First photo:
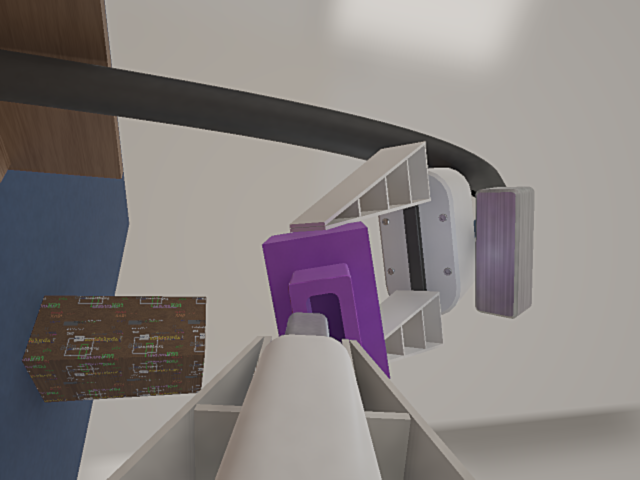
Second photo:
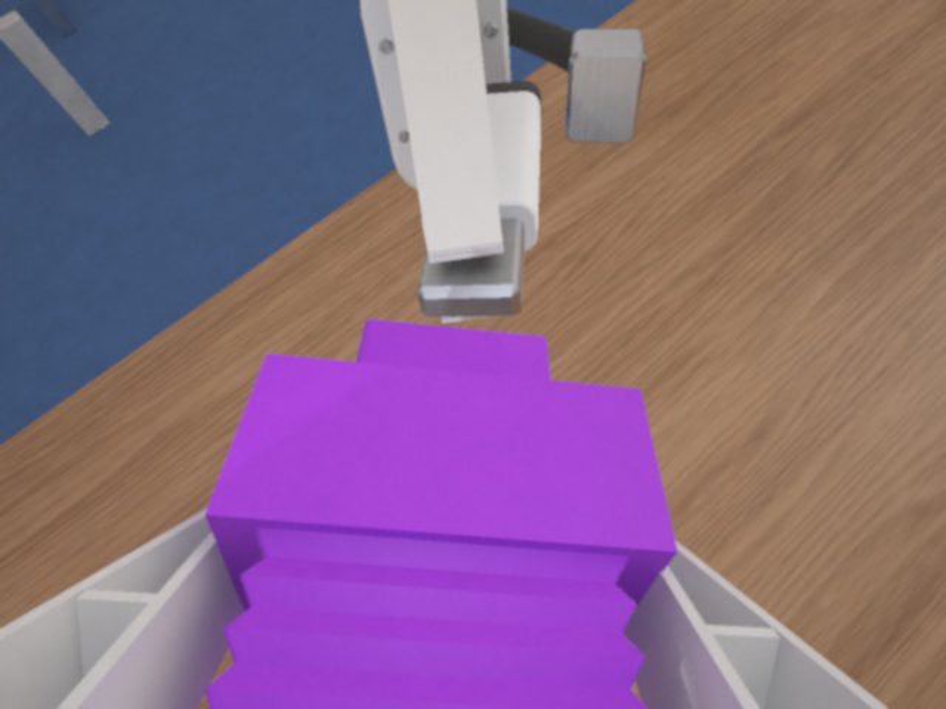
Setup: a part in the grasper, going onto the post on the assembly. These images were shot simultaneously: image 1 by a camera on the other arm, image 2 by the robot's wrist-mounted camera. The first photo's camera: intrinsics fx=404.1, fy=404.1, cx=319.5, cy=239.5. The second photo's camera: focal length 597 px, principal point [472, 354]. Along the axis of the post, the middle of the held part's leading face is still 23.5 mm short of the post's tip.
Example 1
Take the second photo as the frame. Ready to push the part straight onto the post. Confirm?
No. Tilt the part's tail end 3.4° left and 2.3° to the far side, pivoting on its leading end. Twist it 12.5° counterclockwise, as seen from its tail end. Shift the part 2 mm right and 6 mm to the far side. Then push it straight on.
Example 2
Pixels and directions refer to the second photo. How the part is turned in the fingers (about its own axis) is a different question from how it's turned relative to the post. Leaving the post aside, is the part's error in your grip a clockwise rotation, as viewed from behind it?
Yes
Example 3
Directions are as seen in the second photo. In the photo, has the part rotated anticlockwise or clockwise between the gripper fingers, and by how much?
It has rotated 2.1° clockwise between the fingers.
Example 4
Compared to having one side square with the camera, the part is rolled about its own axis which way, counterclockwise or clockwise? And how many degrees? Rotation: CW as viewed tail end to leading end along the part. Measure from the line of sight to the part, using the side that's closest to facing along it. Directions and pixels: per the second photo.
Clockwise, 2.1°
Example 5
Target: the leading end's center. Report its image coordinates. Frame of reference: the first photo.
[327, 332]
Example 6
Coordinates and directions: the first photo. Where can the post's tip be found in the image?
[305, 358]
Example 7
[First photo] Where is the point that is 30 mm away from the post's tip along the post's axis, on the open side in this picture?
[307, 325]
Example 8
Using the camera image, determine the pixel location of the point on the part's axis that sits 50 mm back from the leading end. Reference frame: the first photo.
[327, 291]
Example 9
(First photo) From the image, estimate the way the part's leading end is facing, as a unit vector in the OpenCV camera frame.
[-0.01, 0.13, -0.99]
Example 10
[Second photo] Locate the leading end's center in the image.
[453, 363]
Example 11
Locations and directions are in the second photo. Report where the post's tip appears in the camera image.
[468, 307]
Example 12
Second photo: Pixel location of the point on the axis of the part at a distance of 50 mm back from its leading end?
[434, 625]
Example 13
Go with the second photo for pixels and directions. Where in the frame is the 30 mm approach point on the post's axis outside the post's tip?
[454, 409]
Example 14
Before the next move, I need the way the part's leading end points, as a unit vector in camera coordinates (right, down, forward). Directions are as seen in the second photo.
[0.03, -0.71, 0.71]
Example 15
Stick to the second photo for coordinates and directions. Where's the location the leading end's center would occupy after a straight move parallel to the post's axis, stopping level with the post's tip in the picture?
[464, 286]
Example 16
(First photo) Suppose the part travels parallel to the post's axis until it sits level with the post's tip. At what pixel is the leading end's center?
[331, 359]
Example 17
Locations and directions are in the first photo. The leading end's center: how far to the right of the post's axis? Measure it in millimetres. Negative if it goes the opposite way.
6
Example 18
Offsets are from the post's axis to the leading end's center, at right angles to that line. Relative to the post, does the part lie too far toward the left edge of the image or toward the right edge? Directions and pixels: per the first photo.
It lies too far toward the right edge.
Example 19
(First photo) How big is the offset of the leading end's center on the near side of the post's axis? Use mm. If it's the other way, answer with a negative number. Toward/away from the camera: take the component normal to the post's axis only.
-1
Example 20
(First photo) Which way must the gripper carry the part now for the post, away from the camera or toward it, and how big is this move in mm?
Toward the camera, 1 mm.
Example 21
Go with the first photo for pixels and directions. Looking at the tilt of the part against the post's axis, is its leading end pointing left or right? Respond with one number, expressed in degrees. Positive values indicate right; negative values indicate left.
-1.8
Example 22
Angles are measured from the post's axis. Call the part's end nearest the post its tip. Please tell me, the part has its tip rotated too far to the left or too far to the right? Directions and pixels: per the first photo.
Too far to the left.
